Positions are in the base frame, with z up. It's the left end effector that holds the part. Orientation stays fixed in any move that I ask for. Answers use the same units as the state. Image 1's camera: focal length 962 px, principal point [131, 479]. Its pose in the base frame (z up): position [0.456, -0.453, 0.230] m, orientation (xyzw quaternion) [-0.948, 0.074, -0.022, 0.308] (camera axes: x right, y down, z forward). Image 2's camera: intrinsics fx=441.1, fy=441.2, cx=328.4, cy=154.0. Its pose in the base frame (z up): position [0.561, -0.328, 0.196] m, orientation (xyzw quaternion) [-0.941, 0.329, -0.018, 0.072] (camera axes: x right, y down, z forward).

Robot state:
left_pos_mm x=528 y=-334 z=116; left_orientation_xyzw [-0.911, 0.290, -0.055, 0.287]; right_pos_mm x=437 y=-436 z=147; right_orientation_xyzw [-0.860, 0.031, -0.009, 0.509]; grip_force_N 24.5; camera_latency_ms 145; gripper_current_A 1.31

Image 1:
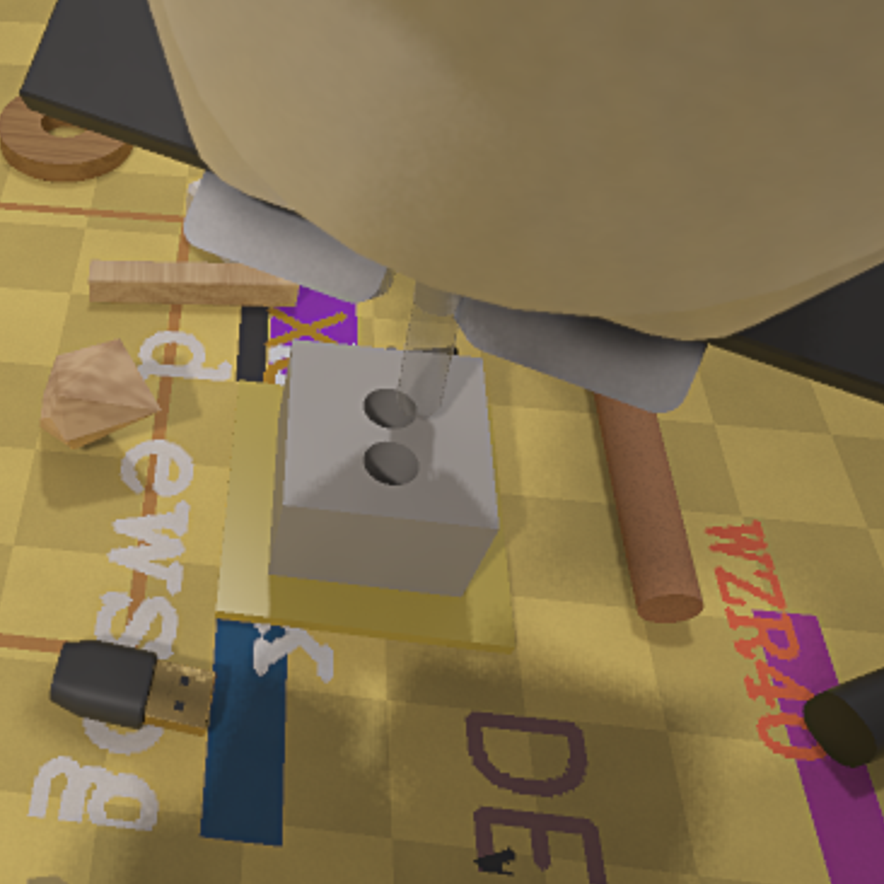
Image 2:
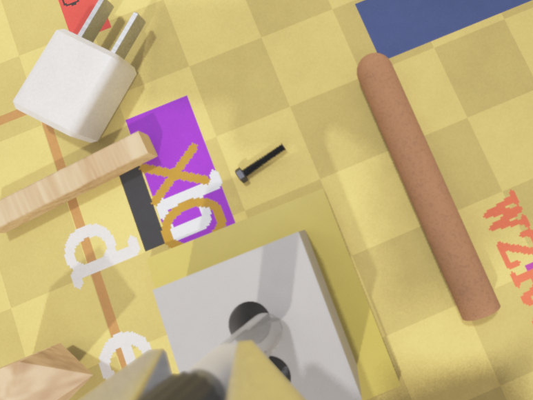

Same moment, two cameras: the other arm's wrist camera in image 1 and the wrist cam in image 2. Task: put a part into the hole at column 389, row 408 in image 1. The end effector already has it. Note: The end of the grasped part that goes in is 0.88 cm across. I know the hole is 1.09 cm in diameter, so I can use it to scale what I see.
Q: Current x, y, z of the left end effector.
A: x=528 y=-334 z=116

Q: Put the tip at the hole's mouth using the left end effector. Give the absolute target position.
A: x=524 y=-330 z=111
